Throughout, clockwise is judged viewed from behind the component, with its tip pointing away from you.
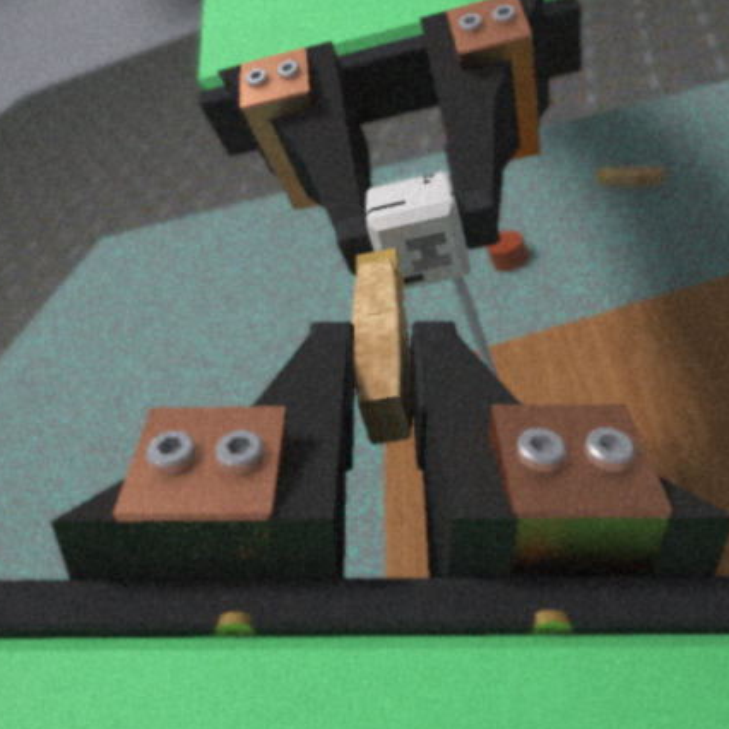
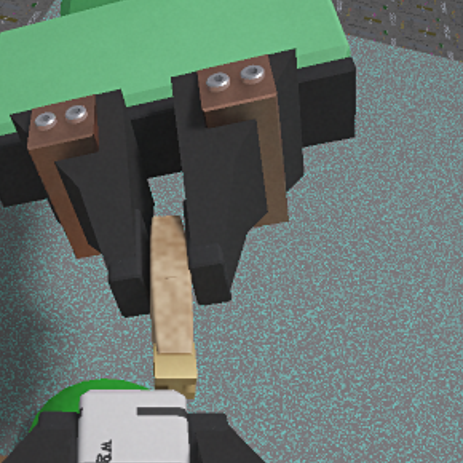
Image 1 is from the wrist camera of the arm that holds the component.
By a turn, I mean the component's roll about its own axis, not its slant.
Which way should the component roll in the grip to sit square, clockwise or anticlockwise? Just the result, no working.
Clockwise
